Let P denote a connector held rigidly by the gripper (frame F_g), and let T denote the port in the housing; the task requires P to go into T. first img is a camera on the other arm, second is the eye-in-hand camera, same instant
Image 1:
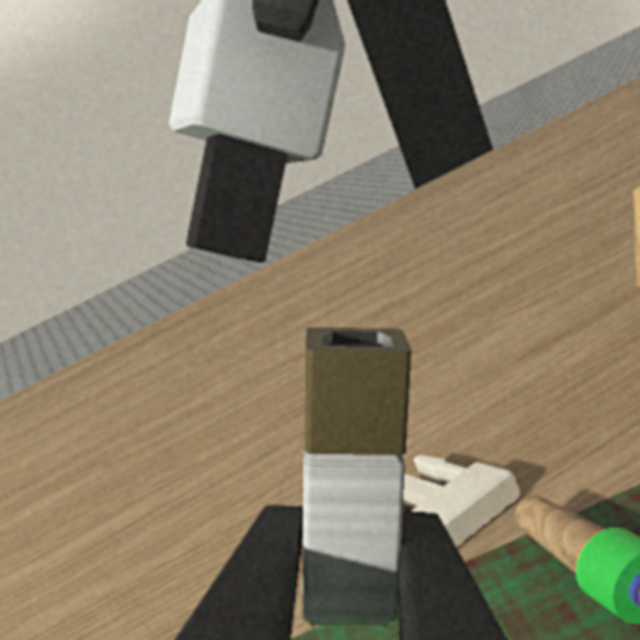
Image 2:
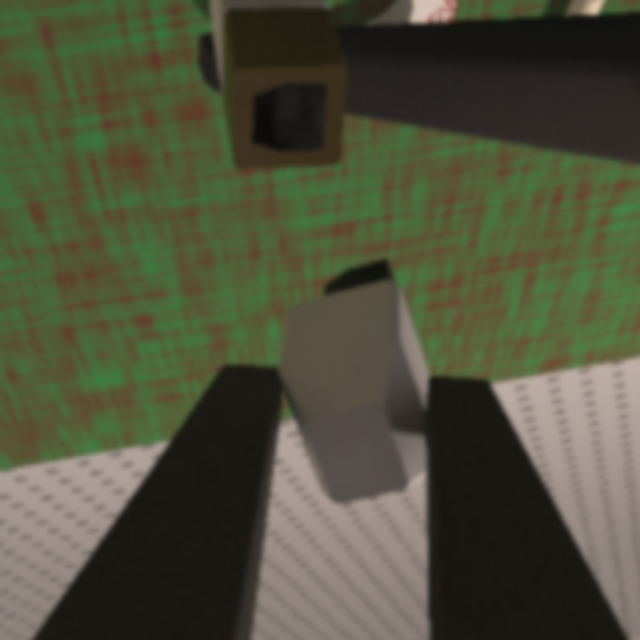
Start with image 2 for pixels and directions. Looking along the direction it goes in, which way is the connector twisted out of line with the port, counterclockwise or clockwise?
It's twisted 20° counterclockwise out of line.

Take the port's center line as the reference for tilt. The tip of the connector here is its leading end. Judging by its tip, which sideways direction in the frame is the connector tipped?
Right

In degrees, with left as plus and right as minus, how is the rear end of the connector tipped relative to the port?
+8°

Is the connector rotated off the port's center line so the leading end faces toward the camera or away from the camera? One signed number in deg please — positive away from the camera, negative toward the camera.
14

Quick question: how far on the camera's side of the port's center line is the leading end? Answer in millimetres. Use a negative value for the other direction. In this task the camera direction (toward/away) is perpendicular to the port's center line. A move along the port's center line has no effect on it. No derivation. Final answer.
-17.1

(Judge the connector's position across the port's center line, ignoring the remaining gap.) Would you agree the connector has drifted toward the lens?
No
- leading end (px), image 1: (221, 254)
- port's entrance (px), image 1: (356, 338)
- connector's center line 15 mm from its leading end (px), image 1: (249, 117)
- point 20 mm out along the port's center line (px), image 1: (362, 169)
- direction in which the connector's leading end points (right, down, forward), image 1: [-0.22, 0.96, 0.15]
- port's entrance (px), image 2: (288, 118)
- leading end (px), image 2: (365, 298)
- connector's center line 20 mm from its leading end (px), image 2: (360, 395)
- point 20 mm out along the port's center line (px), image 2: (313, 230)
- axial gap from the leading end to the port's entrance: 11.1 mm
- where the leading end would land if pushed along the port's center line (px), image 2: (349, 236)
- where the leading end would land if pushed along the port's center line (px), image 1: (222, 351)
